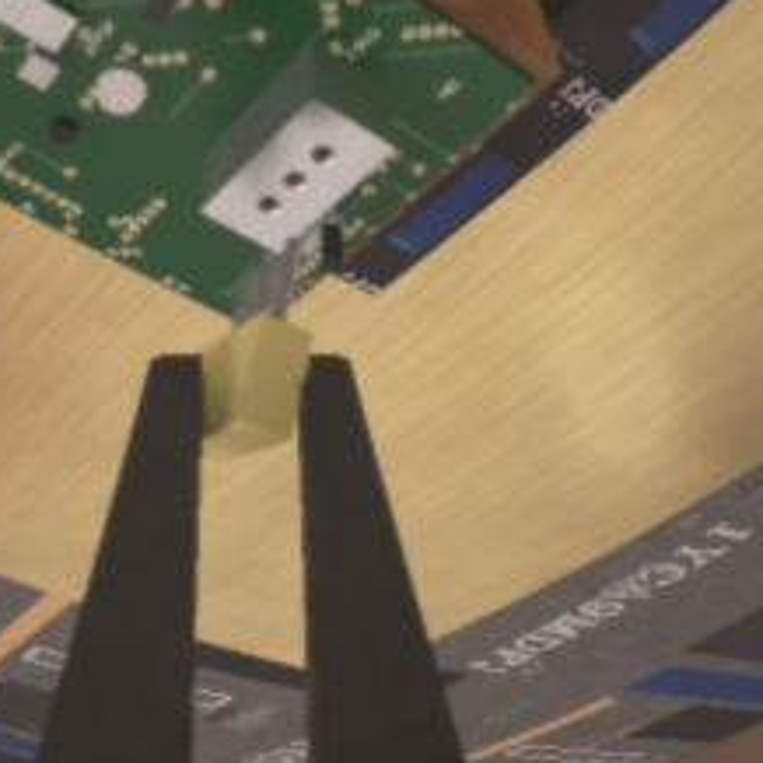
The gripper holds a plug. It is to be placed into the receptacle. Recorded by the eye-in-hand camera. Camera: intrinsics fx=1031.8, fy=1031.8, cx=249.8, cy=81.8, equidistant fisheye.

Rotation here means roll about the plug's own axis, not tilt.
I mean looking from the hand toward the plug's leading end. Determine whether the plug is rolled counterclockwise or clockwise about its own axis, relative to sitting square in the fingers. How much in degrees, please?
clockwise, 26°

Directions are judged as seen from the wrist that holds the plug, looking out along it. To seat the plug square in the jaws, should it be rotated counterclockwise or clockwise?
counterclockwise

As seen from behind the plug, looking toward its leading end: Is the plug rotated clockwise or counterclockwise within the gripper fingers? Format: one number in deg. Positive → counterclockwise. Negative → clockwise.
-26
